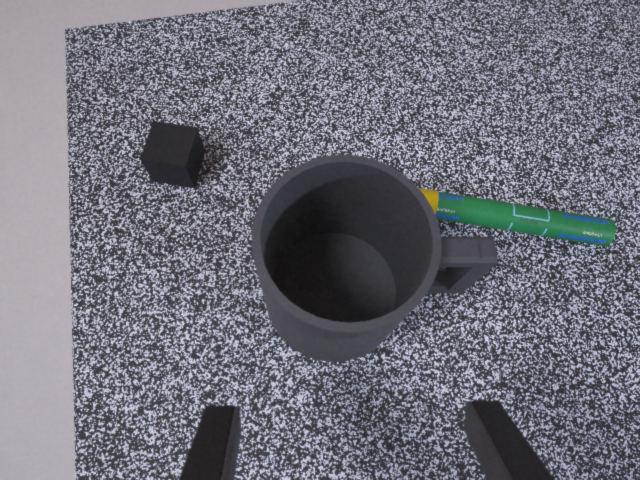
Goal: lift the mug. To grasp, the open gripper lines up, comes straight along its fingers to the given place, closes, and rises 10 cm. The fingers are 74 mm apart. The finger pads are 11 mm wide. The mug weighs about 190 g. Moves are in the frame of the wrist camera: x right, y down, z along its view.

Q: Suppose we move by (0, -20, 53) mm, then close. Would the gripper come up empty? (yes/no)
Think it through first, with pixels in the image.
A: Open fingertips: (260, 329) and (428, 327)
Their height above the table: 47 mm
Way in: clear.
The fingers overlap it by 18 mm from their tips.
They meet a corner or a slope.
That's too steep for friction to hold.
Answer: yes

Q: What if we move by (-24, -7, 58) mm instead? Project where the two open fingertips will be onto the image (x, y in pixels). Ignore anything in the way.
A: (209, 355) and (374, 353)
